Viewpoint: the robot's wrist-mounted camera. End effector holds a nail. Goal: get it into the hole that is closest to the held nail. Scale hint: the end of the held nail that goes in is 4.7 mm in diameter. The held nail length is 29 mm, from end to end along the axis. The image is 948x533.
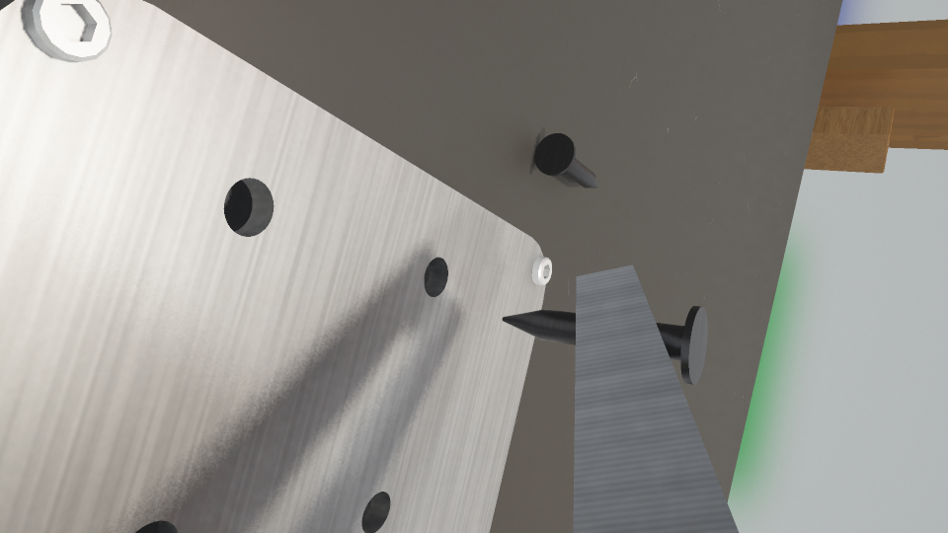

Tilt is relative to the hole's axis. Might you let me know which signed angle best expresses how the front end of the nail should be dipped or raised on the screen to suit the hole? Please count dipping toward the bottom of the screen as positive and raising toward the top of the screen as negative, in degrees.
-4°
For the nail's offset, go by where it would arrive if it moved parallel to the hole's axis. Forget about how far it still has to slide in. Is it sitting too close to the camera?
No
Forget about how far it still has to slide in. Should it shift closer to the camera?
Yes
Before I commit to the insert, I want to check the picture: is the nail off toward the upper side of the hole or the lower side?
It's off toward the lower side in the picture.
